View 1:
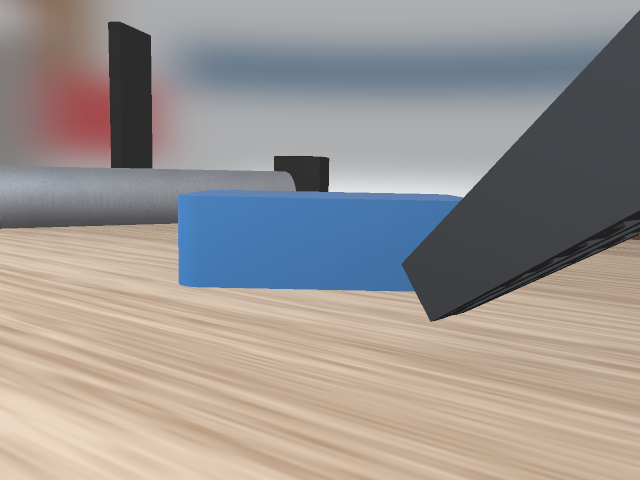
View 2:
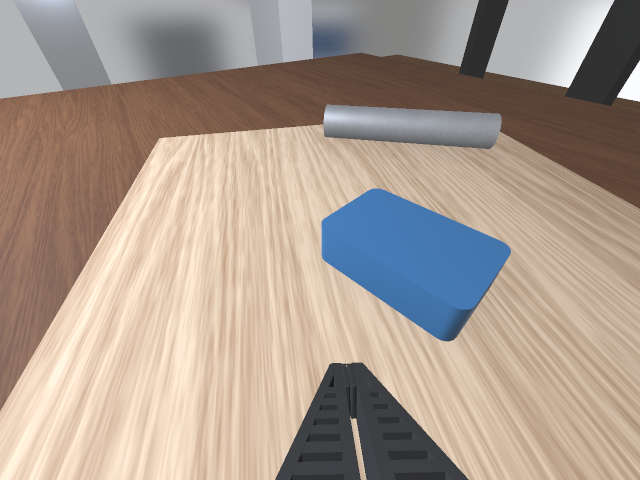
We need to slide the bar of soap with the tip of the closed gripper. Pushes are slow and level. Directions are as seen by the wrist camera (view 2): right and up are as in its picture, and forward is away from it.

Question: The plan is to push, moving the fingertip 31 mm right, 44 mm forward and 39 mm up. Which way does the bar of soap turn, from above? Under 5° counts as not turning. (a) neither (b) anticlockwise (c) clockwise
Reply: a

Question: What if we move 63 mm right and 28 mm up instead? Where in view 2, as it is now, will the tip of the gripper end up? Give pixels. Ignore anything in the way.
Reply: (502, 308)

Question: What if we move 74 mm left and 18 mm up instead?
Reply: (163, 334)

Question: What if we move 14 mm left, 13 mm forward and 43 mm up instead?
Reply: (311, 268)

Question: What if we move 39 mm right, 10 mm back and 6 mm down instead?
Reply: (456, 406)
